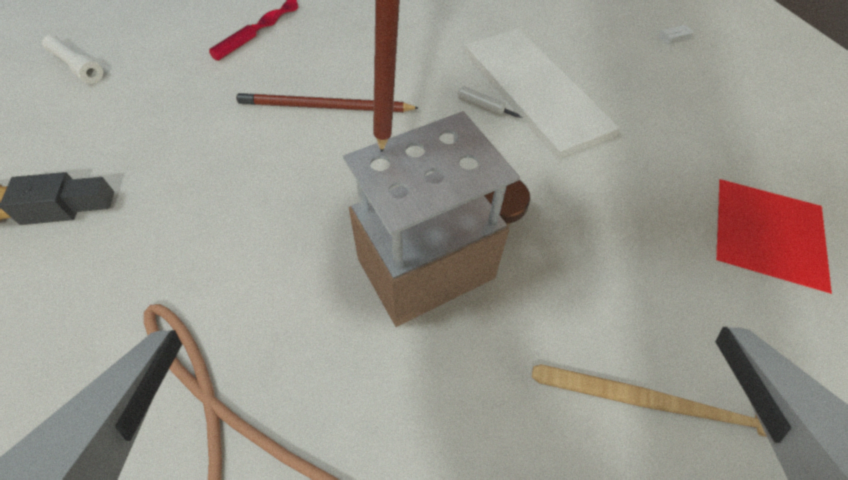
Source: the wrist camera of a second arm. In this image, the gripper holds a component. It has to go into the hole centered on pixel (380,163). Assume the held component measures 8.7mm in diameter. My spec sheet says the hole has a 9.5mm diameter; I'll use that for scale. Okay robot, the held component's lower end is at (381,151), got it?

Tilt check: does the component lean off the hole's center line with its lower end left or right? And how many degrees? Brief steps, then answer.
Lower end at (381,151)
50 mm back along its center line: (385,61)
If it were straight, that would be at (374,60)
The difference has a component of 10.2 px right
At about 2.55 px/mm, that's 10.2 / 2.55 = 4.0 mm
Its top leans asin(4.0 / 50) = 5° that way, so its lower end points left
Answer: left, 5°
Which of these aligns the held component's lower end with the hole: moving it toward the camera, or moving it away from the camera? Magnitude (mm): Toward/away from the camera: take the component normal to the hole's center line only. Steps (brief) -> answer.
Lower end at (381,151), hole at (380,163)
Gap along the axis ≈ 0.2 mm
Pushed straight in, it lands at (381,151)
Its miss has a component of 11.4 px away from the camera
Scale that way ≈ 1.55 px/mm
Offset = 11.4 / 1.55 = 7.4 mm
Answer: toward, 7.4 mm
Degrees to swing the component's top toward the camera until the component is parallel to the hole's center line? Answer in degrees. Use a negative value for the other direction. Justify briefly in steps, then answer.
If it were straight, the component would be seen about 44° from end-on
It's seen about 44° from end-on
Its top leans 44 - 44 = 0°
Answer: 0
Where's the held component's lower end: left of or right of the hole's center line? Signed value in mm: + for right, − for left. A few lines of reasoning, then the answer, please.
Lower end at (381,151), hole at (380,163)
Gap along the axis ≈ 0.2 mm
Pushed straight in, it lands at (381,151)
Its miss has a component of 2.4 px right
Scale that way ≈ 2.11 px/mm
Offset = 2.4 / 2.11 = 1.1 mm
Answer: 1.1
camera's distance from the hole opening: 23.1 cm
